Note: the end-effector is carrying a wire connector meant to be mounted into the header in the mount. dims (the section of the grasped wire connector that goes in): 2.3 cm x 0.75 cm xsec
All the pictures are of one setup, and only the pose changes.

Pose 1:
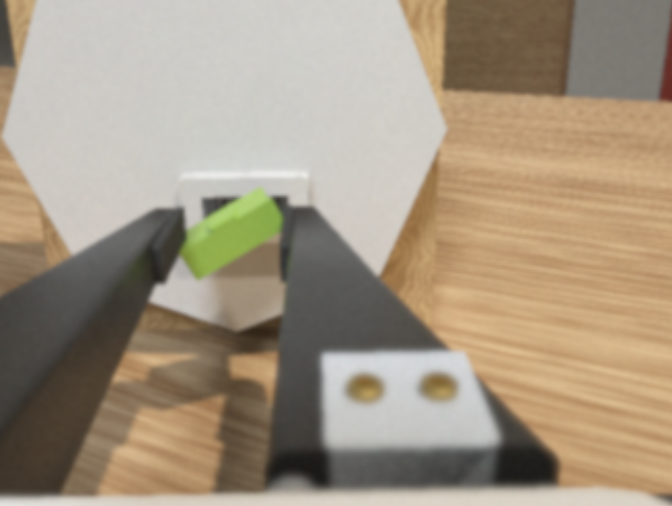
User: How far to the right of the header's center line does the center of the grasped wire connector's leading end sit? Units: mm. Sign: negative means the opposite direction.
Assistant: -3
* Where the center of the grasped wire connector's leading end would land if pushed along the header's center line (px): [234, 207]
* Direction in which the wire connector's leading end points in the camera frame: [-0.18, -0.21, 0.96]

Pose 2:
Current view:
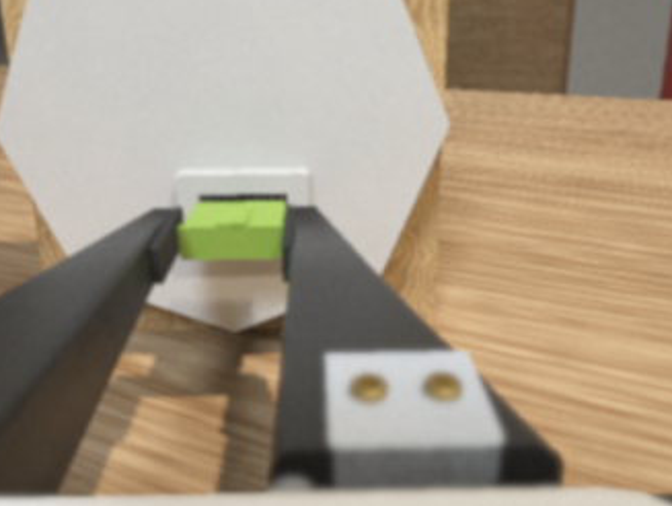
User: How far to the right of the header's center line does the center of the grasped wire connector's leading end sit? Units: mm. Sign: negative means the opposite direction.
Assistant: 0
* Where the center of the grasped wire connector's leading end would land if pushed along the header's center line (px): [243, 208]
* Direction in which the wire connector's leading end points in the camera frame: [-0.01, -0.31, 0.95]

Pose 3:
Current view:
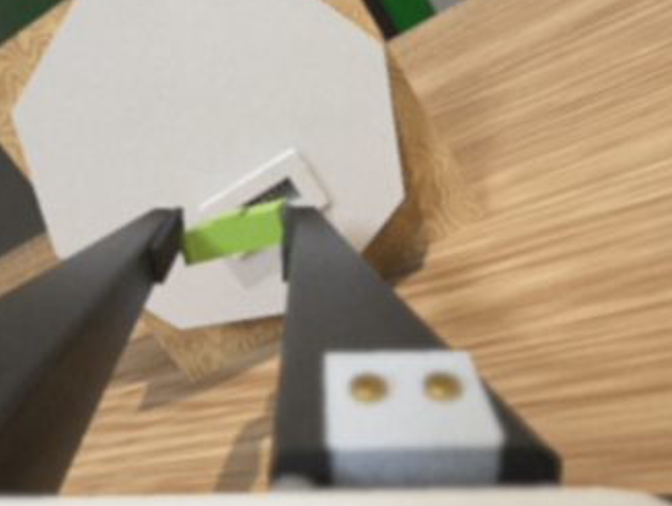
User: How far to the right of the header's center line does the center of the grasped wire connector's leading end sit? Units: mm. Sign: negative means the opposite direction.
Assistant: -3
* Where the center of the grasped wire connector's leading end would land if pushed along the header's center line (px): [256, 190]
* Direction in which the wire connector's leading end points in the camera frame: [0.10, -0.15, 0.98]

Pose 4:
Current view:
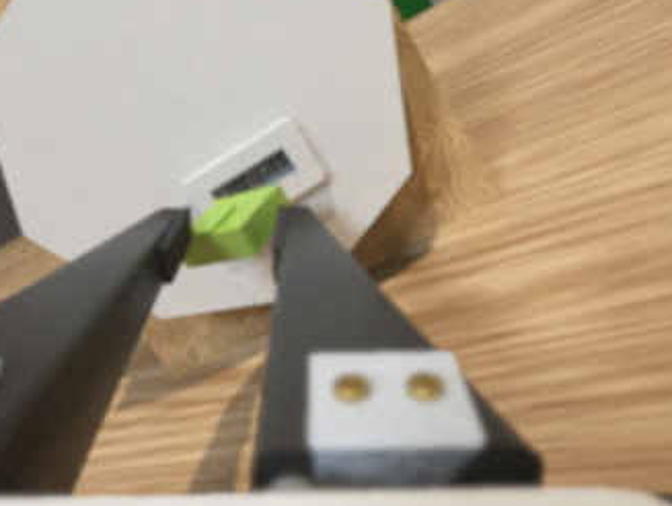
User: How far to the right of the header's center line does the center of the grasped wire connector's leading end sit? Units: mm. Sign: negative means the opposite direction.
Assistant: 2
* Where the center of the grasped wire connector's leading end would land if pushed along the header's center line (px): [258, 190]
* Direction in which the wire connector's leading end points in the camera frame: [0.45, -0.55, 0.70]

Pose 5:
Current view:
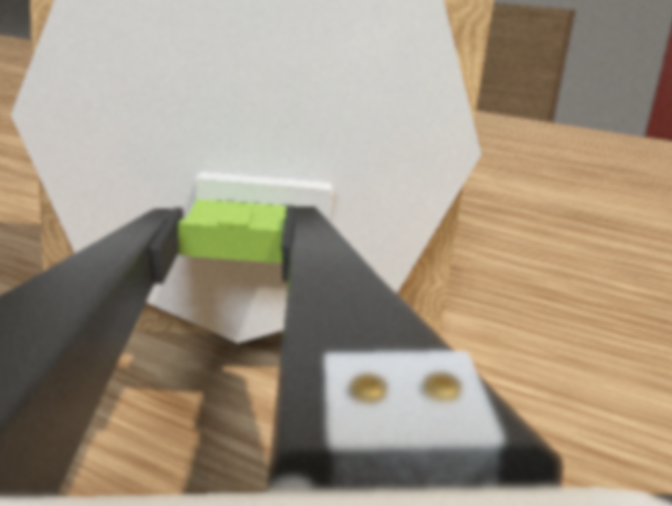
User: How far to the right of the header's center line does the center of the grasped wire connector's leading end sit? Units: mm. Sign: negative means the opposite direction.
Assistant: -5
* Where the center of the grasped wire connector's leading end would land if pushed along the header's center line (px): [241, 215]
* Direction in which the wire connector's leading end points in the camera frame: [-0.01, -0.31, 0.95]

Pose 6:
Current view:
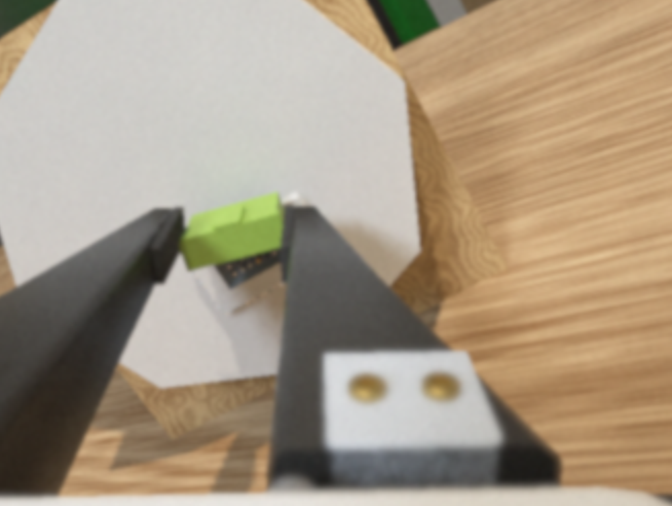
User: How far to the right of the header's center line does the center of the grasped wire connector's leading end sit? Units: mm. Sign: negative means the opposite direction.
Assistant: -8
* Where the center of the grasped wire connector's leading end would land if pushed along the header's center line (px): [239, 215]
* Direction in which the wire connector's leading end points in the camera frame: [-0.03, -0.30, 0.95]
